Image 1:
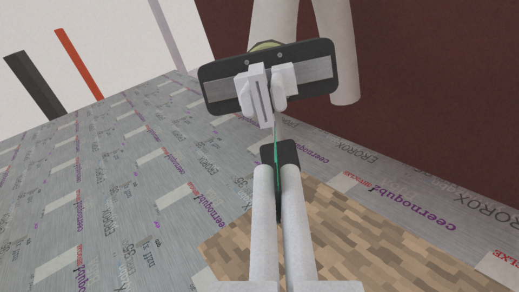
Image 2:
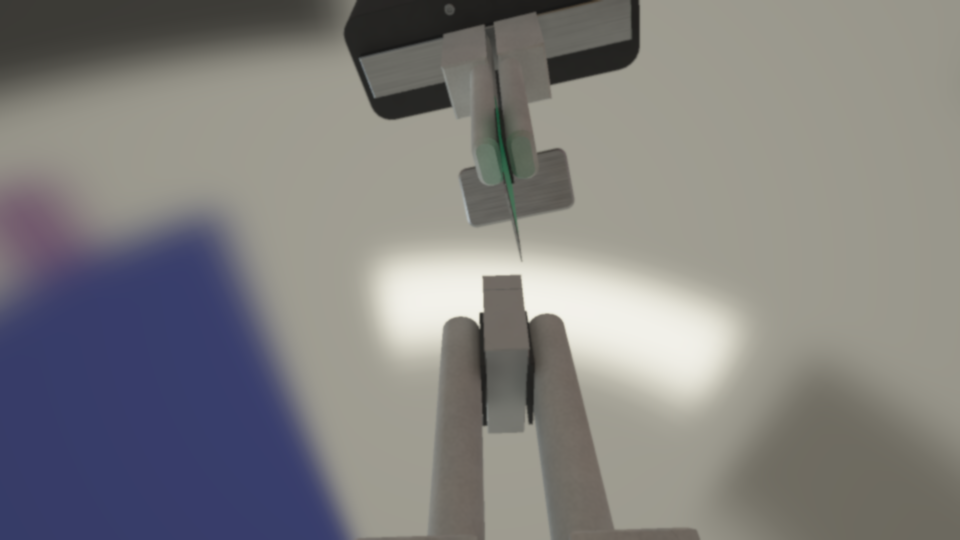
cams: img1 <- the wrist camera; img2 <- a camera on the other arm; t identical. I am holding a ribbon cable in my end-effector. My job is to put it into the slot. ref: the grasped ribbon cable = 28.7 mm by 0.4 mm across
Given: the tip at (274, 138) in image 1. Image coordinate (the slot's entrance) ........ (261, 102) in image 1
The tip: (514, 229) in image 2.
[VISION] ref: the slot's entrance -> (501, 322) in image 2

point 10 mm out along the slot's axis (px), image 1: (261, 109)
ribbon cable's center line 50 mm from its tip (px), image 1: (277, 199)
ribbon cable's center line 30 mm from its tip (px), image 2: (507, 170)
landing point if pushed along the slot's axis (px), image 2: (520, 290)
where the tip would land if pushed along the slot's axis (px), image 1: (273, 118)
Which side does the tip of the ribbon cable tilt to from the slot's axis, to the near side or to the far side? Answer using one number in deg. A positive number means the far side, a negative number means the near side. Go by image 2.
2
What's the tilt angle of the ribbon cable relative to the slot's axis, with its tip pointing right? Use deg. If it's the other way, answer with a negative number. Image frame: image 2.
1
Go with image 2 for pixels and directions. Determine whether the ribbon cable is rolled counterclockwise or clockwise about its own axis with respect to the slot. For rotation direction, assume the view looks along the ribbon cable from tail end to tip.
clockwise
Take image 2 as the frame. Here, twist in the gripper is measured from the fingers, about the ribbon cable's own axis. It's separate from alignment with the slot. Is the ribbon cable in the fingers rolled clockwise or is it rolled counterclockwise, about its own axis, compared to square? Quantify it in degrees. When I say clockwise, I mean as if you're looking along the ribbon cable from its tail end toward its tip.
0 deg
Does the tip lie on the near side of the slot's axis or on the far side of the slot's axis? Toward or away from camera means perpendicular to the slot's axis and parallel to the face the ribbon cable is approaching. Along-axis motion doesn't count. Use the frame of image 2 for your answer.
near side
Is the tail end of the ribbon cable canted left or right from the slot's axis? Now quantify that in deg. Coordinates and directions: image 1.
0 deg
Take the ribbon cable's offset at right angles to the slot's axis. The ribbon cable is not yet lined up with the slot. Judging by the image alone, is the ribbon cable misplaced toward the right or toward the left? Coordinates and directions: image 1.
Toward the right
